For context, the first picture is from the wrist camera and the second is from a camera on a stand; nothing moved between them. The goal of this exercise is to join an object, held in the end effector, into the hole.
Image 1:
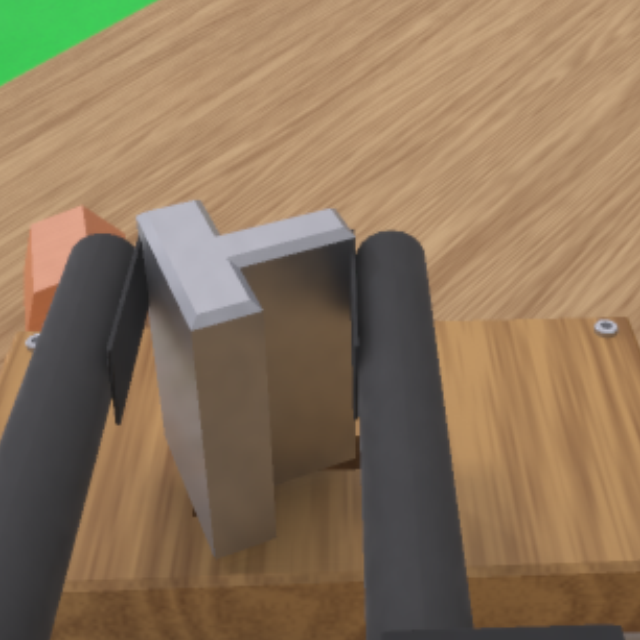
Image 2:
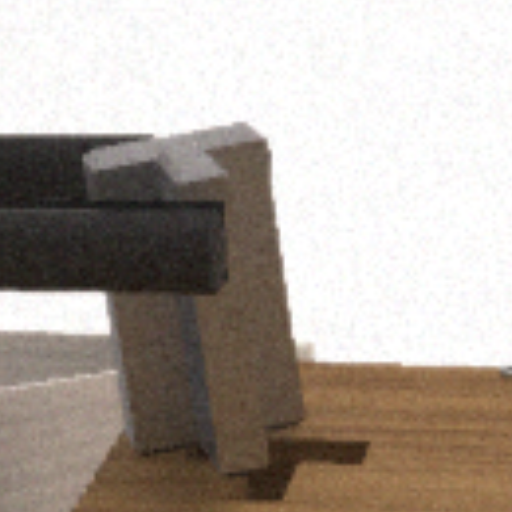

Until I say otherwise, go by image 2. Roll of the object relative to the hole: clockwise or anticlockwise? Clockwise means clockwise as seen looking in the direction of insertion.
Anticlockwise
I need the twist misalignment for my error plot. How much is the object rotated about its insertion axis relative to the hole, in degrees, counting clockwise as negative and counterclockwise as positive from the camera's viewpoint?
22°
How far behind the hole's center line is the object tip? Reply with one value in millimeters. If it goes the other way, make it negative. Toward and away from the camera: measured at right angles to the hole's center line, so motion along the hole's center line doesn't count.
2.9
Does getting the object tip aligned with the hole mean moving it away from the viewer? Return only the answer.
No
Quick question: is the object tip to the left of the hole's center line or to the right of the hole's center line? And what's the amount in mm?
5.7 mm left
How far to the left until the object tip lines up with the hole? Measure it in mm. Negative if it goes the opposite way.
-5.7
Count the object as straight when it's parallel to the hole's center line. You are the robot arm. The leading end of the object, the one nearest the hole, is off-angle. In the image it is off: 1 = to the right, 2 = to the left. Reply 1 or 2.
1
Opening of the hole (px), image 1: (283, 454)
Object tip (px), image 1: (270, 473)
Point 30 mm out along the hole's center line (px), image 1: (275, 294)
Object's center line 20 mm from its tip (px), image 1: (264, 376)
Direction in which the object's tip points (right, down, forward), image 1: [-0.03, 0.83, 0.56]
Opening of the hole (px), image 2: (268, 469)
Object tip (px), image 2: (228, 451)
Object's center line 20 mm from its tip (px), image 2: (208, 318)
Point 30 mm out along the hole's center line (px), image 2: (262, 266)
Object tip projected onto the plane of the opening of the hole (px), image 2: (228, 463)
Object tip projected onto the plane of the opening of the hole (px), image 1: (270, 482)
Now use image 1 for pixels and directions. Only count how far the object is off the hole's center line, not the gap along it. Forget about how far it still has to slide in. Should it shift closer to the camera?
No
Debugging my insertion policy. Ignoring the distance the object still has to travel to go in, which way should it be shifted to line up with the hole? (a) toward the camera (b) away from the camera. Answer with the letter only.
b
